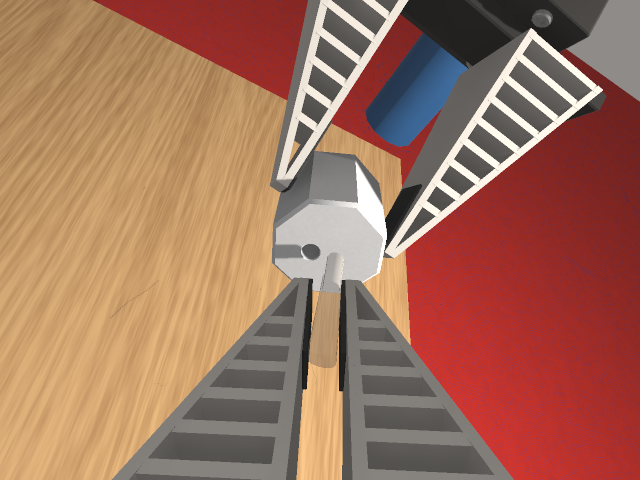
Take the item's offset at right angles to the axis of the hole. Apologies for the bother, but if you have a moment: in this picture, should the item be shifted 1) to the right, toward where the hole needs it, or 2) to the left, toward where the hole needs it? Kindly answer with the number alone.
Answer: 2
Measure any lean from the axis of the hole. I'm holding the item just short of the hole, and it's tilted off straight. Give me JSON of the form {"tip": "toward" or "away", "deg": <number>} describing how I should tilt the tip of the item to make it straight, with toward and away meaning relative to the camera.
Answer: {"tip": "away", "deg": 10}
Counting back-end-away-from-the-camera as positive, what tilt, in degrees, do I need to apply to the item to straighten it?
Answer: -10 degrees
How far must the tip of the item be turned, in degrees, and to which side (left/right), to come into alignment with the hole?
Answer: 5 degrees, left
